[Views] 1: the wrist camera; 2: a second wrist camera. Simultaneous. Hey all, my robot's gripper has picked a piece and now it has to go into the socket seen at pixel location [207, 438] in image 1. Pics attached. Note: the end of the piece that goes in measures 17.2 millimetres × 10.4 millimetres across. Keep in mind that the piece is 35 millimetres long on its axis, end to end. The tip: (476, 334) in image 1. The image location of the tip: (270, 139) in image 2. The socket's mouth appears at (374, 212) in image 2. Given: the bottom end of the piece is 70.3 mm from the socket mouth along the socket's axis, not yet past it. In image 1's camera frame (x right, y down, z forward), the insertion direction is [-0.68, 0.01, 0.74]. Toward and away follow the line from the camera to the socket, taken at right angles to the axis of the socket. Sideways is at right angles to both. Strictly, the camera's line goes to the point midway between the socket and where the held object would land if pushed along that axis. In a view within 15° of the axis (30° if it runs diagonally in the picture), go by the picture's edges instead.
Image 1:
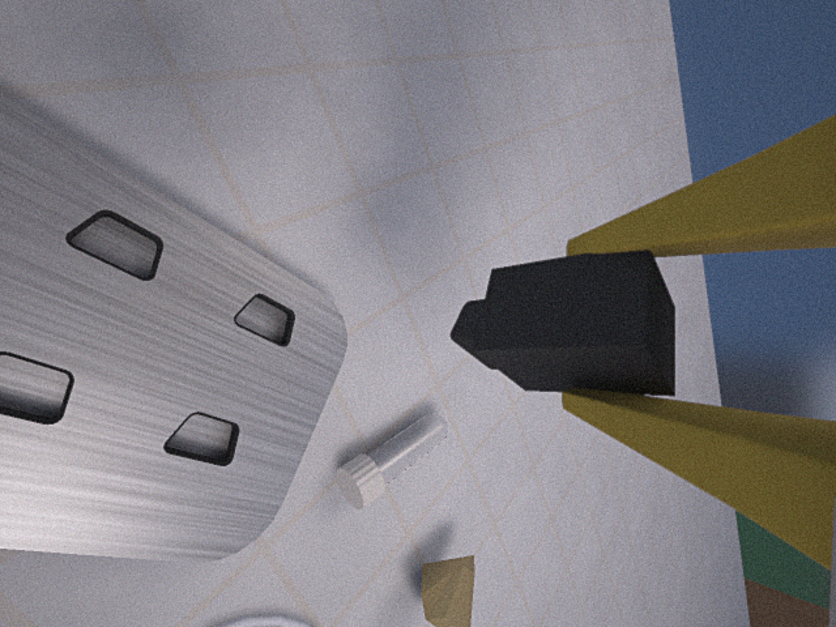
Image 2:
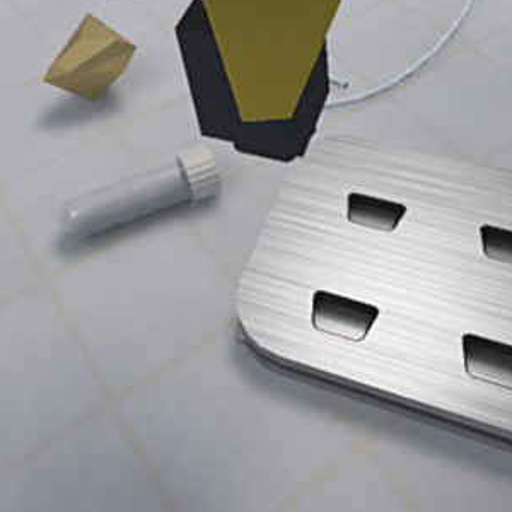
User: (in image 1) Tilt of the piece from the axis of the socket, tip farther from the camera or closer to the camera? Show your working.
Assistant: Tip at (476, 334)
30 mm back along its center line: (629, 325)
If it were straight, that would be at (625, 337)
The difference has a component of 4.6 px farther from the camera
At about 2.99 px/mm, that's 4.6 / 2.99 = 1.5 mm
Its tail end leans asin(1.5 / 30) = 3° that way, so its tip points closer to the camera
So: closer
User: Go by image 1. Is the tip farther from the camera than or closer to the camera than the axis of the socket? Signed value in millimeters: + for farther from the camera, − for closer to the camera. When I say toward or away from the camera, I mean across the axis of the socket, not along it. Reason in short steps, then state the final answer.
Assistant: Image 1: tip at (476, 334), socket at (207, 438)
Image 2: tip at (270, 139), socket at (374, 212)
Let g be the gap along the axis, d the offset away from image 1's camera, and s the offset downward in image 1
s ≈ -41.3 mm
In image 1 it looks 24.5 mm out along the axis: 0.34 g + 0.83 d + 0.44 s = 24.5
In image 2 it looks 11.5 mm out along the axis: 0.62 g + 0.01 d + 0.78 s = 11.5
Solving: g = 70.1 mm, d = 22.7 mm
So: 22.7
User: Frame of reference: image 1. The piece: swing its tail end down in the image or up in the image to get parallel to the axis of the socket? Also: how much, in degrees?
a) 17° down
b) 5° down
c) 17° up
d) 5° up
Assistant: b
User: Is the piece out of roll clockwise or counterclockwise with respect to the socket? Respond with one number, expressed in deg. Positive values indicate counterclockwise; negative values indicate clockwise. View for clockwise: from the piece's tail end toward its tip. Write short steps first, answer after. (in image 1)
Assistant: Across its tip, its midline runs from (471, 355) to (480, 314)
Matched to the socket, that would run from (471, 355) to (480, 314)
So it's rolled about 0°
So: 0
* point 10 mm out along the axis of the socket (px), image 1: (217, 446)
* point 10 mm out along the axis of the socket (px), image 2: (376, 192)
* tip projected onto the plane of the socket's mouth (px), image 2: (278, 311)
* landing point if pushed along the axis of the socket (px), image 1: (319, 330)
